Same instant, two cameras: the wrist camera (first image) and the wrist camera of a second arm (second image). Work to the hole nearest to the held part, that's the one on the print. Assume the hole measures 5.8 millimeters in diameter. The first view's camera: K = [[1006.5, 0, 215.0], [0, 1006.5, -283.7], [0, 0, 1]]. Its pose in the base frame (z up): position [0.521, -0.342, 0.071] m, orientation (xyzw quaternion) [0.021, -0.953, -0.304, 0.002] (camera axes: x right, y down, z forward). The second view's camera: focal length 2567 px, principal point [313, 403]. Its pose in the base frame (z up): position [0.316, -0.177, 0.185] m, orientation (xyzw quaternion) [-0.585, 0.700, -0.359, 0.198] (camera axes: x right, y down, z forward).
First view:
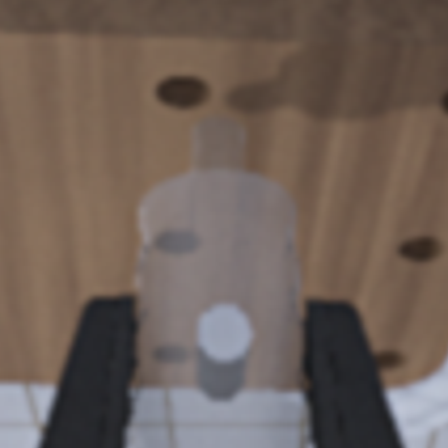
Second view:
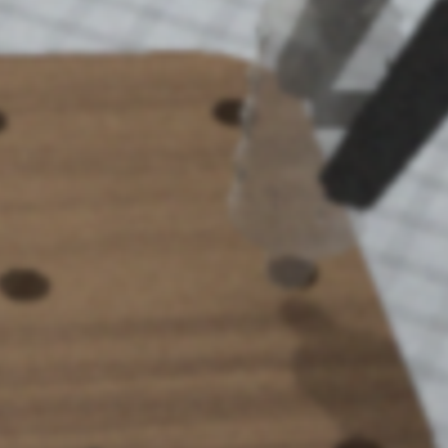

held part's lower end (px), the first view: [216, 129]
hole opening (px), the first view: [183, 92]
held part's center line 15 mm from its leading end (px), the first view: [219, 284]
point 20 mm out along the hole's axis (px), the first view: [175, 299]
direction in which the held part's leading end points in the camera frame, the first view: [-0.01, -0.58, 0.81]
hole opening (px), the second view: [293, 272]
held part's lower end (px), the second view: [285, 275]
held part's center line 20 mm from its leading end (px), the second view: [312, 127]
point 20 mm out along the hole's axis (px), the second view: [320, 124]
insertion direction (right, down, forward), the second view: [-0.14, 0.73, 0.66]
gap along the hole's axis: 0.0027 m
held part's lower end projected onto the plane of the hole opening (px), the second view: [282, 294]
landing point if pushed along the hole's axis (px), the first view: [217, 106]
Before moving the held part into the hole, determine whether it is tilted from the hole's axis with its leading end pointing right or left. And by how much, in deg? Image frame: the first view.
1° left
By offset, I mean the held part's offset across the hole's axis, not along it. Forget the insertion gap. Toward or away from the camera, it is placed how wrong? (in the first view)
Too far away from the camera
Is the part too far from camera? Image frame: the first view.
Yes
